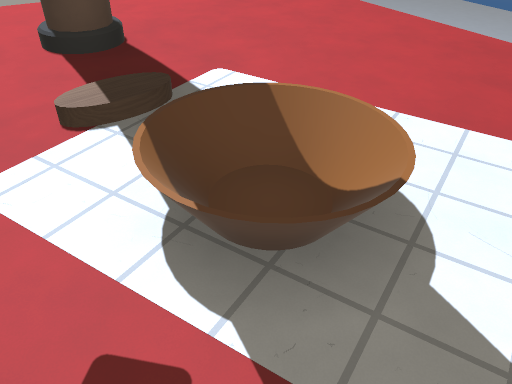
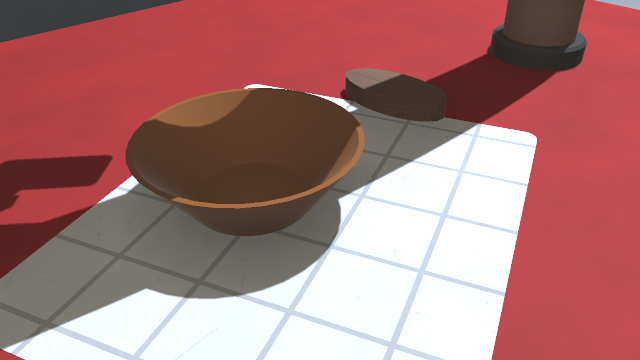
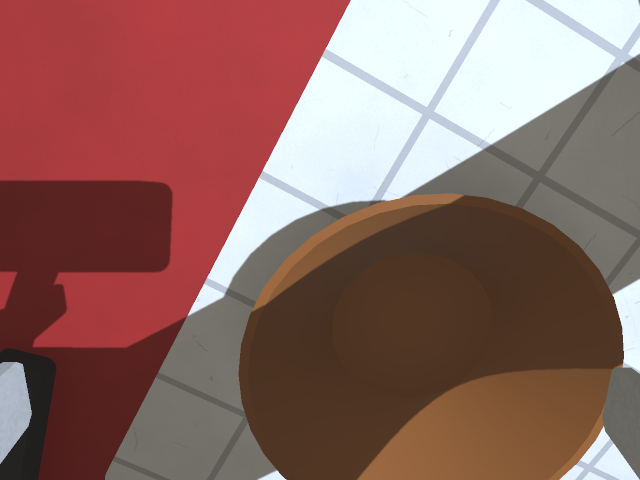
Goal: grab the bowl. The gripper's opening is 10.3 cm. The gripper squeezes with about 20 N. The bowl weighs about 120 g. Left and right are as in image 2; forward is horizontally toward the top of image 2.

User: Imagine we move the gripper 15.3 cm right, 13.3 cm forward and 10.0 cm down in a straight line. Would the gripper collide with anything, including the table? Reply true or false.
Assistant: false
